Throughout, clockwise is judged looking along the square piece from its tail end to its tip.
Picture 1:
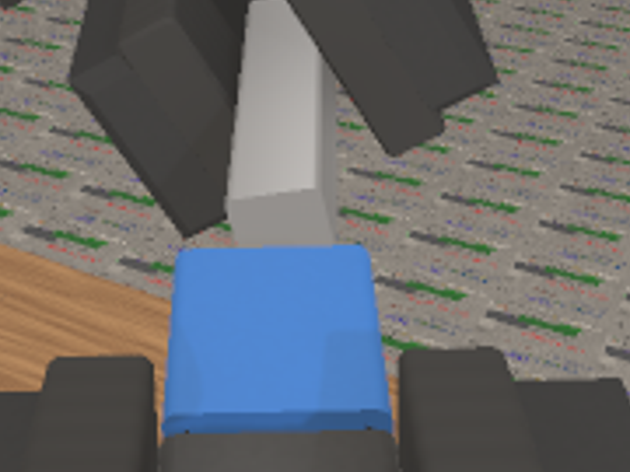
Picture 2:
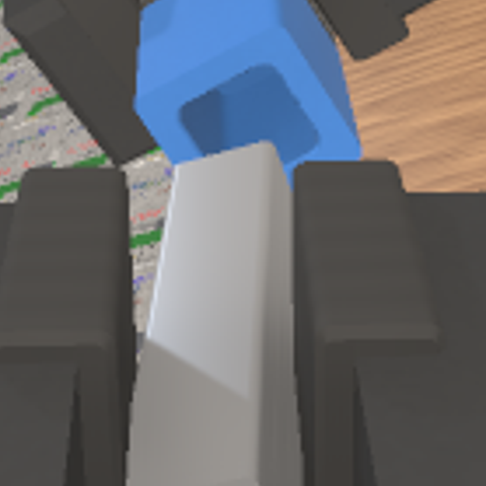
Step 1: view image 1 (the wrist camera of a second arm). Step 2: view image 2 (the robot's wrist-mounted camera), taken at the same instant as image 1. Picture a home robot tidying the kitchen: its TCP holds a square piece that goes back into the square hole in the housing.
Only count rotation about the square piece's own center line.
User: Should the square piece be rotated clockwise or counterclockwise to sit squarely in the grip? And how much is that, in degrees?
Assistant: 18° clockwise
